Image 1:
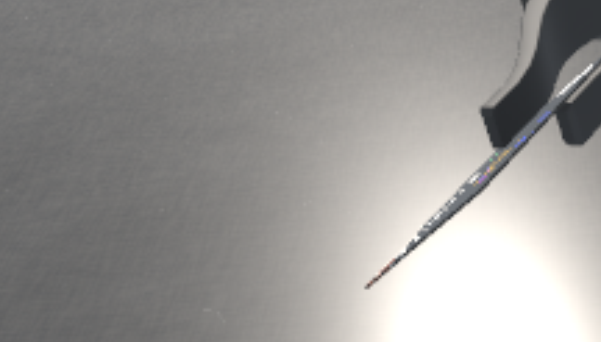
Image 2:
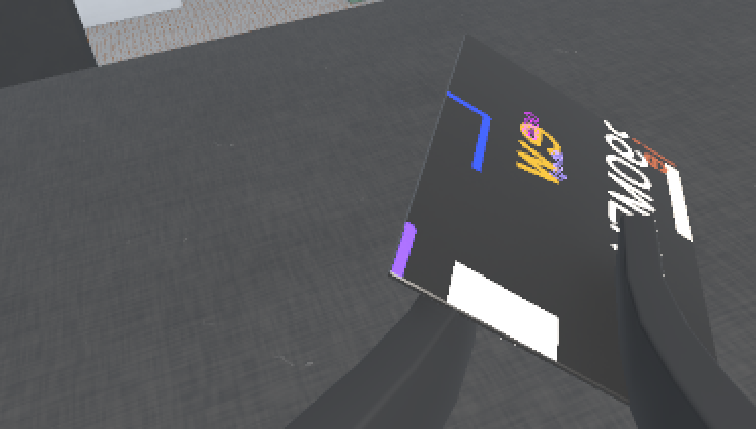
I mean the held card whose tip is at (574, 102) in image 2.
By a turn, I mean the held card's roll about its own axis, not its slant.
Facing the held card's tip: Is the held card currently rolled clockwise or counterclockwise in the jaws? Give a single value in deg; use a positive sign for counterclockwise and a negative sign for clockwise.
+31

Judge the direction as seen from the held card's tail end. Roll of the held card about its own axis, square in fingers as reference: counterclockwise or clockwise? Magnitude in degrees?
clockwise, 31°

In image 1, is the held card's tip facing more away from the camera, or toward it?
toward
